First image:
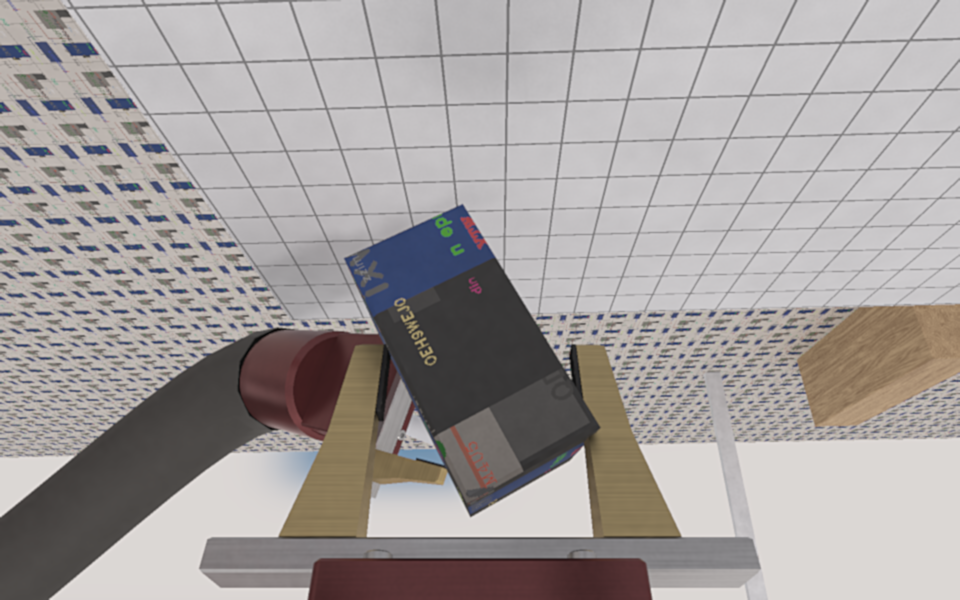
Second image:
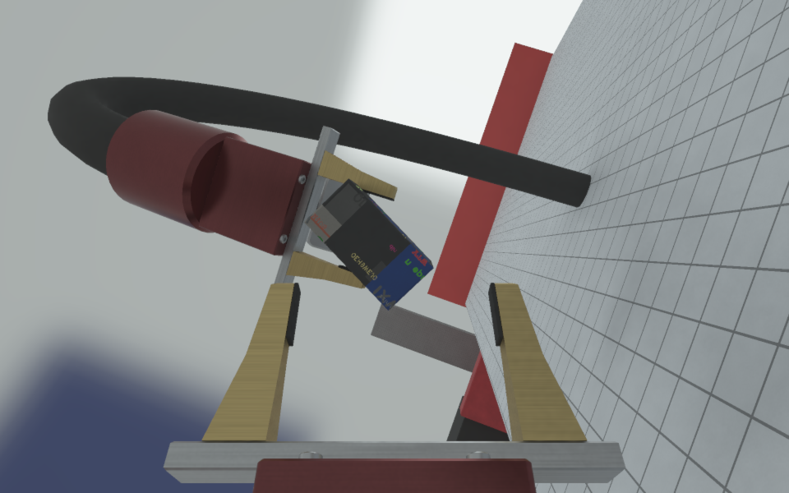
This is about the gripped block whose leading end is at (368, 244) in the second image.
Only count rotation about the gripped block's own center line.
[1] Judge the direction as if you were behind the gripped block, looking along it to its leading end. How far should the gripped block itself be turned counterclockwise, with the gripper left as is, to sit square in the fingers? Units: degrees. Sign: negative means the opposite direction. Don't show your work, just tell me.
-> -28
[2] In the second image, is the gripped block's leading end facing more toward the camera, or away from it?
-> toward
